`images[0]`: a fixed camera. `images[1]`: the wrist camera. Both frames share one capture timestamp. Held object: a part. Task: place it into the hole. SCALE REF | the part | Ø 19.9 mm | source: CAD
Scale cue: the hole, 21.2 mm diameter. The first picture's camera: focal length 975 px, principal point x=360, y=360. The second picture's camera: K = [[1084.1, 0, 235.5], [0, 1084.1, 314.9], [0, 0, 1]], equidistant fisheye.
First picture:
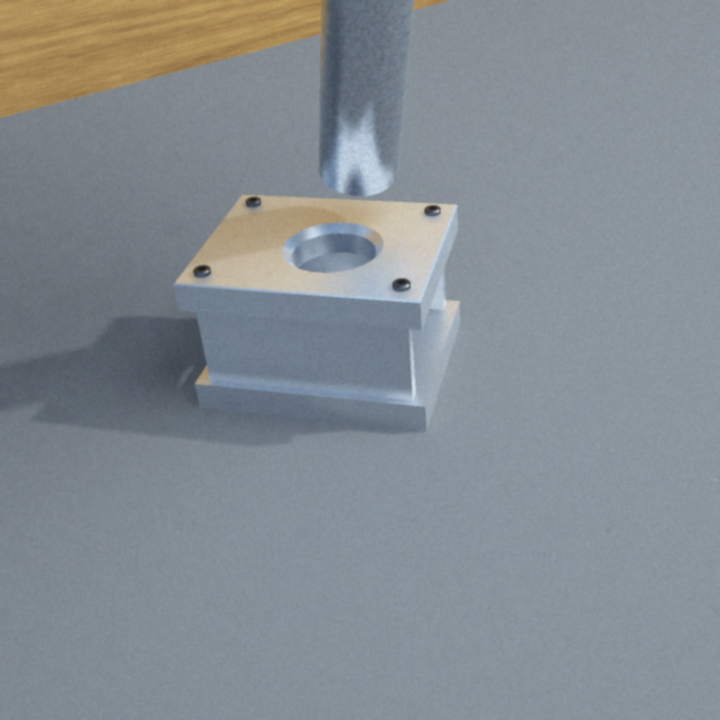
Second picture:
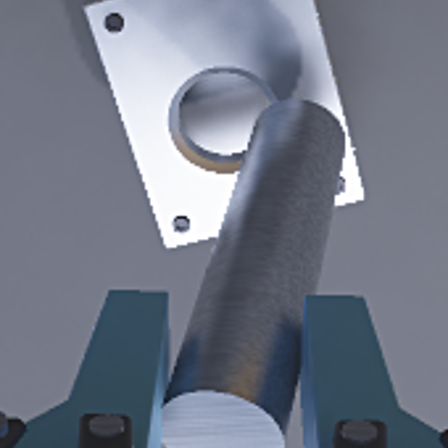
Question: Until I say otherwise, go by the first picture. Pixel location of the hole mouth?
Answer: x=332, y=246

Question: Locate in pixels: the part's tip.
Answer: x=358, y=169

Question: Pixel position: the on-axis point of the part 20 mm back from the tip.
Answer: x=361, y=103

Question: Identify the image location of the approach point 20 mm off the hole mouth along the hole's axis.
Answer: x=324, y=172

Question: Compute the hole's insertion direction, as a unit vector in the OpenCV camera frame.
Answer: [0.08, 0.81, 0.58]

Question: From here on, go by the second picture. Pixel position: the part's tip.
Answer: x=299, y=139

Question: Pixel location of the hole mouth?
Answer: x=224, y=121

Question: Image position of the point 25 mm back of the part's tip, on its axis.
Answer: x=280, y=211

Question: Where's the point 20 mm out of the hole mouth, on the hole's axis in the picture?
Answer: x=222, y=153

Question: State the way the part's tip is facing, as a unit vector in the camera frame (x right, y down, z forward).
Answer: [0.19, -0.67, 0.71]

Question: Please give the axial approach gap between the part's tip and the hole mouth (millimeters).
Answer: 14 mm

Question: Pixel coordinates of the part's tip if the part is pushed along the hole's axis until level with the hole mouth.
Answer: x=296, y=118

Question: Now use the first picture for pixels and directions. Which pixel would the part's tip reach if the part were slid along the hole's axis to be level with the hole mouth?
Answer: x=362, y=218

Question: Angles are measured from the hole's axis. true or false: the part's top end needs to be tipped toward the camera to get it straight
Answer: false

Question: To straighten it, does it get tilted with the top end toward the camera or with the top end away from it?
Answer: Top away

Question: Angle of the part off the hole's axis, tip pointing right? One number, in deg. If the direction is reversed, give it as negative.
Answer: -6

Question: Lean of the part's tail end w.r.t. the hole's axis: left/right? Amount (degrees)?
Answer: right, 6°

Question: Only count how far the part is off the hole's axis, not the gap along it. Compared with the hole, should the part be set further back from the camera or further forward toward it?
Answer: Further forward

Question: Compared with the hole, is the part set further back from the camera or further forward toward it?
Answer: Further back
